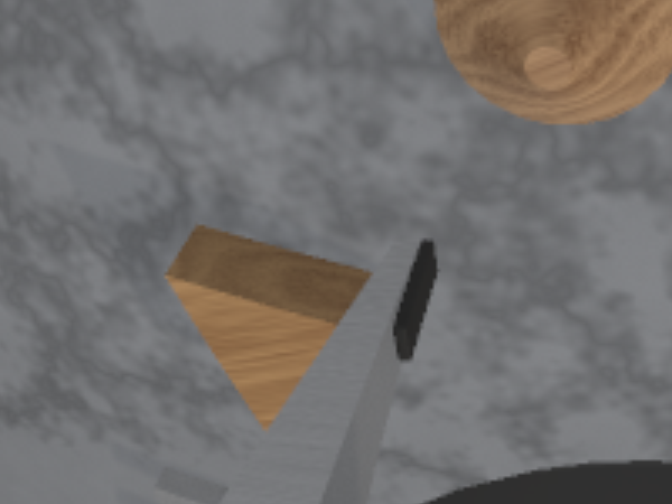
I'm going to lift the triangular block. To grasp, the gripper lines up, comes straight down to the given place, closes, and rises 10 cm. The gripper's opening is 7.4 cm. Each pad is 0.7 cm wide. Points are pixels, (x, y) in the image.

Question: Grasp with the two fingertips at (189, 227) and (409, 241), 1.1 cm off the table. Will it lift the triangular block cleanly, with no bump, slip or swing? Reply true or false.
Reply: false
